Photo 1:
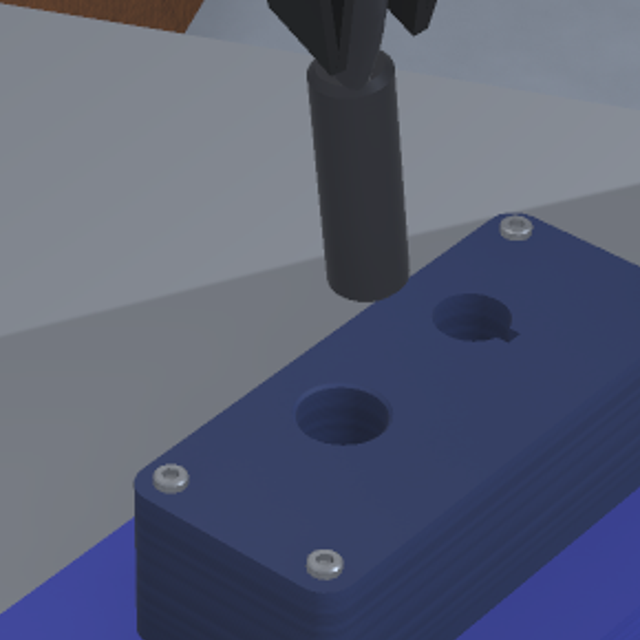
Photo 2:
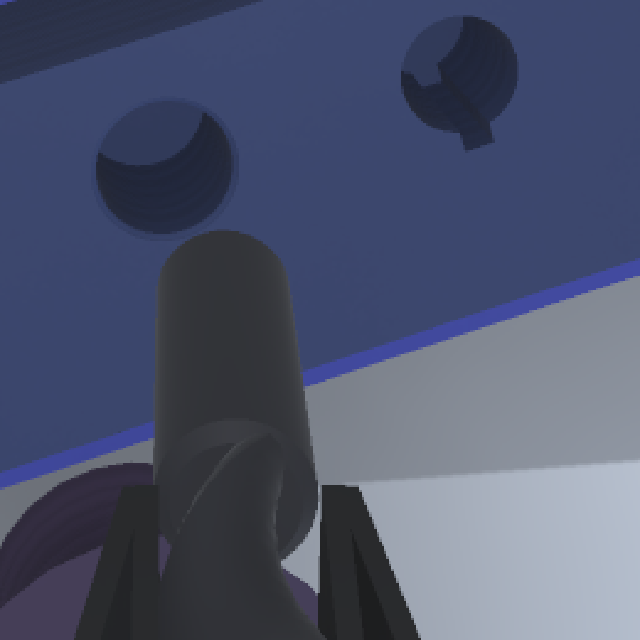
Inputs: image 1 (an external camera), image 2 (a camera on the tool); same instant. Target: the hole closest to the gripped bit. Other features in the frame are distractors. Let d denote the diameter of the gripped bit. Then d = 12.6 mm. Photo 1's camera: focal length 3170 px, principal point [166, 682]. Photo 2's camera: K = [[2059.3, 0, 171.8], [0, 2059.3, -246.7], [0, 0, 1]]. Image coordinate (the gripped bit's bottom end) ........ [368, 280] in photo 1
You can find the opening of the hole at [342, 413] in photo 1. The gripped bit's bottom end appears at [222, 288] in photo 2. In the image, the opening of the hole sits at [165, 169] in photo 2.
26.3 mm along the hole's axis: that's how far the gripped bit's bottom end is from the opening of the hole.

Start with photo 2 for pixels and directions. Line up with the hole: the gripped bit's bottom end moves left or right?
left
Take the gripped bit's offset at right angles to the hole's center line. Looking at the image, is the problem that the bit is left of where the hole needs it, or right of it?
It's right of it.
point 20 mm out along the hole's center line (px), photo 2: [191, 239]
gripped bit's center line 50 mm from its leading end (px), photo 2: [240, 575]
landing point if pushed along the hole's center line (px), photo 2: [185, 191]
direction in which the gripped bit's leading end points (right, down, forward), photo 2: [0.00, -0.15, 0.99]
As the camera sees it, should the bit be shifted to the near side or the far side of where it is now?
the near side
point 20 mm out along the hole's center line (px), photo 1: [346, 310]
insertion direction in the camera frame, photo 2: [-0.13, -0.14, 0.98]
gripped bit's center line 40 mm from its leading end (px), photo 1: [350, 65]
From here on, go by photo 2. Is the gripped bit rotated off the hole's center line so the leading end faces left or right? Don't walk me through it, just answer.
right
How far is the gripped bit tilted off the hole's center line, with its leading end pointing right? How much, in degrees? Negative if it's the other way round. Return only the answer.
7
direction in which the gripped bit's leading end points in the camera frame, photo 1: [0.11, 0.67, 0.73]
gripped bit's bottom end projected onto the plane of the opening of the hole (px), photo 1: [362, 417]
